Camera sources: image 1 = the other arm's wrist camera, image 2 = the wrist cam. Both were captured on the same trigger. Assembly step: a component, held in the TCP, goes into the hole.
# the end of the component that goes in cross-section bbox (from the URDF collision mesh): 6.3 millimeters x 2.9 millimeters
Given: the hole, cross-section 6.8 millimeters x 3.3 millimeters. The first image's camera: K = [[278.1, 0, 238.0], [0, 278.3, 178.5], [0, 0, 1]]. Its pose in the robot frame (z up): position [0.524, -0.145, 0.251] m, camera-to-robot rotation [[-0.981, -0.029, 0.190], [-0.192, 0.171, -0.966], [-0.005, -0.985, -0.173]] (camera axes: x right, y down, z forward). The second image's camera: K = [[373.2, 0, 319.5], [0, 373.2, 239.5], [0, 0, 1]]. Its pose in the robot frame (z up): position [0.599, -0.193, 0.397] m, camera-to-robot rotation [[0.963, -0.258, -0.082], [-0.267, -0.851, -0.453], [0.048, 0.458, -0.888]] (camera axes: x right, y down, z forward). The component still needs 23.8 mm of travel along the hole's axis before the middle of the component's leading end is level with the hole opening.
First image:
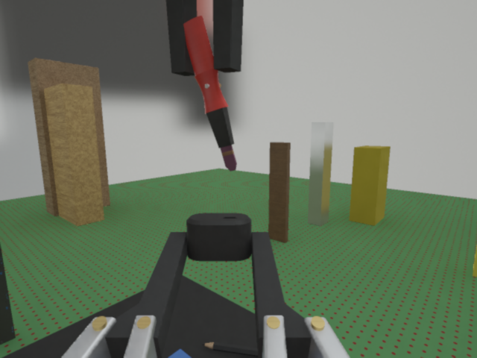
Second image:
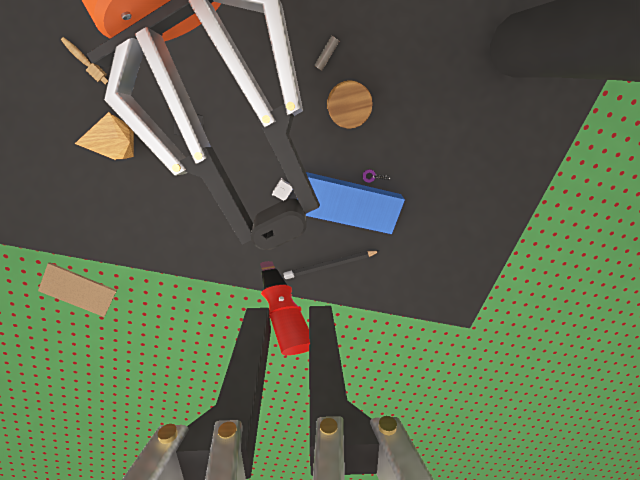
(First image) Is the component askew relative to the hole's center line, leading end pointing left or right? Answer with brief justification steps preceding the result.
Leading end at (233, 170)
50 mm back along its center line: (205, 71)
If it were straight, that would be at (233, 67)
The difference has a component of 27.5 px left
At about 2.07 px/mm, that's 27.5 / 2.07 = 13.3 mm
Its rear end leans asin(13.3 / 50) = 15° that way, so its leading end points right
Answer: Right
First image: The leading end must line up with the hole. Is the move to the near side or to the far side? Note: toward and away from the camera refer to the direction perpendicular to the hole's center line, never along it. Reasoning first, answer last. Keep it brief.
The first image: leading end at (233, 170), hole at (229, 217)
The second image: leading end at (265, 262), hole at (268, 235)
Let g be the gap along the axis, d the offset away from the first image's camera, and s the offset to the right in the first image
s ≈ 2.0 mm
In the first image it looks 23.7 mm out along the axis: 0.96 g + 0.28 d = 23.7
In the second image it looks 0.4 mm across the axis (right is positive): 0.62 d - 0.78 s = 0.4
Solving: g = 23.8 mm, d = 3.2 mm
Answer: Near side
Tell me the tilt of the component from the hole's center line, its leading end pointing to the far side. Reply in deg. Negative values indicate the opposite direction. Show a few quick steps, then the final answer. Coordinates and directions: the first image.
If it were straight, the component would be seen about 83° from end-on
It's seen about 83° from end-on
Its rear end leans 83 - 83 = 0°
Answer: 0
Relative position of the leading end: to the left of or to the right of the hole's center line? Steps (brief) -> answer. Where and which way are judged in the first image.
Leading end at (233, 170), hole at (229, 217)
Gap along the axis ≈ 23.8 mm
Pushed straight in, it lands at (233, 215)
Its miss has a component of 3.8 px right
Scale that way ≈ 1.93 px/mm
Offset = 3.8 / 1.93 = 2.0 mm
Answer: Right
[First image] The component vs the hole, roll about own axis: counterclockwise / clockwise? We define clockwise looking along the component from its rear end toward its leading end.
Clockwise
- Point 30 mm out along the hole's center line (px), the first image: (229, 158)
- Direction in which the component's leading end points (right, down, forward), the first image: [0.27, 0.95, 0.15]
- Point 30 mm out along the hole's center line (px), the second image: (264, 263)
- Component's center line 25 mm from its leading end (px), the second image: (274, 284)
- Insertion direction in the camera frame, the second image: [-0.05, -0.48, 0.88]
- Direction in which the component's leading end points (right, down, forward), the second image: [-0.29, -0.34, 0.89]
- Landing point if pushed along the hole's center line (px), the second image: (268, 240)
